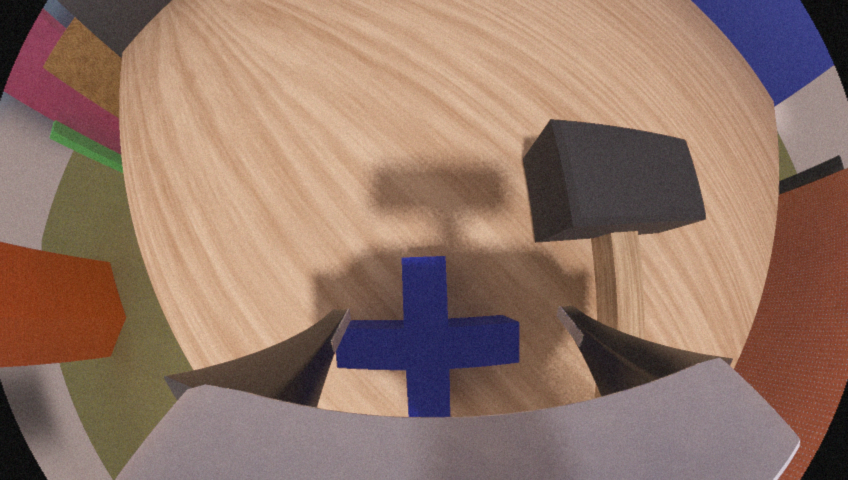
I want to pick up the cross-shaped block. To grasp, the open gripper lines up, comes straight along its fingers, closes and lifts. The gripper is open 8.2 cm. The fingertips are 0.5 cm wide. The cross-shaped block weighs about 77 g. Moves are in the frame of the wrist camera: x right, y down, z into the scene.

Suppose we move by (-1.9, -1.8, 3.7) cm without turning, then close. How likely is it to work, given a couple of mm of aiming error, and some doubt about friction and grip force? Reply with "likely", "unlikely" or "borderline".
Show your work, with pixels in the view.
Open fingertips: (333, 260) and (492, 260)
Their height above the table: 1.3 cm
Way in: clear.
The fingers overlap it by 2.0 cm from their tips.
Width at the pads: 2.0 cm
Once gripped, the pads press on it head-on.
Weight: about 77 g
Center of mass: (427, 342)
The pads can hold that.
Answer: likely

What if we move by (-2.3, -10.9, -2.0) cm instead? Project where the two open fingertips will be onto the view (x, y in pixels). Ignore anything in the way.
(294, 39) and (504, 26)

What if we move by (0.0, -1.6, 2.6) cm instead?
(363, 266) and (535, 266)
